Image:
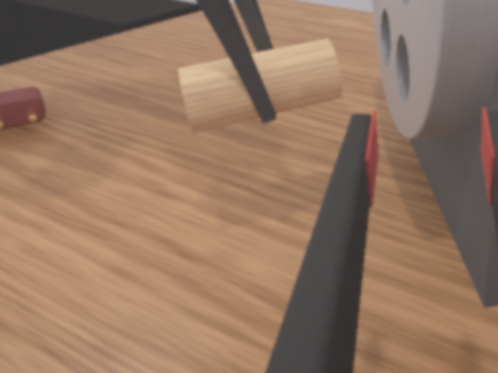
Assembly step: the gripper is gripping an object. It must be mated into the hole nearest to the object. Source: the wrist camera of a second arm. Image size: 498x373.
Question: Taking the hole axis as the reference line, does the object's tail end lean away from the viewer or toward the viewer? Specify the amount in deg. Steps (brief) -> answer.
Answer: If it were straight, the object would be seen about 86° from end-on
It's seen about 79° from end-on
Its tail end leans 86 - 79 = 7° toward the viewer, so its leading end points away from the viewer
Answer: 7° toward
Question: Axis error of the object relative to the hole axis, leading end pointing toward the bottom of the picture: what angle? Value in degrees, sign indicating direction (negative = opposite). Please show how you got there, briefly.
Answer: Leading end at (333, 68)
50 mm back along its center line: (229, 91)
If it were straight, that would be at (227, 74)
The difference has a component of 17.3 px toward the bottom of the picture
At about 2.12 px/mm, that's 17.3 / 2.12 = 8.2 mm
Its tail end leans asin(8.2 / 50) = 9° that way, so its leading end points toward the top of the picture
Answer: -9
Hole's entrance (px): (402, 68)
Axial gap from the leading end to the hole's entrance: 34.6 mm
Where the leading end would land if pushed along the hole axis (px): (401, 65)
